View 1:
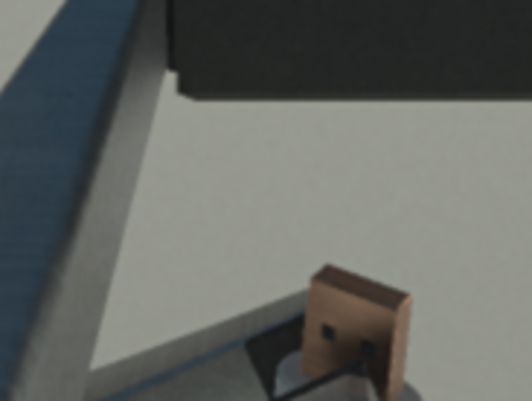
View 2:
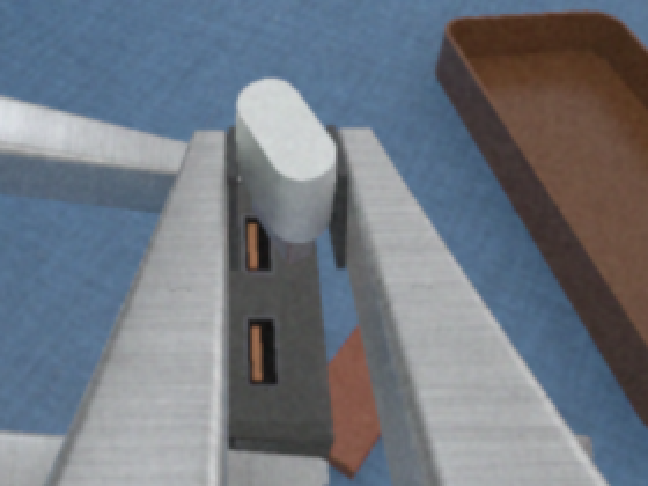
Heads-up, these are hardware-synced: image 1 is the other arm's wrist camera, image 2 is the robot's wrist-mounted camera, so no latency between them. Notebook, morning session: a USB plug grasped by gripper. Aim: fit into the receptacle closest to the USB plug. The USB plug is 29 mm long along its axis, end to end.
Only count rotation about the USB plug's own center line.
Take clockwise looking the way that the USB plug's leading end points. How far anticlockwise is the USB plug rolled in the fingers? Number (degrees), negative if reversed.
28
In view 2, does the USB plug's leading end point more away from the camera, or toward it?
Away
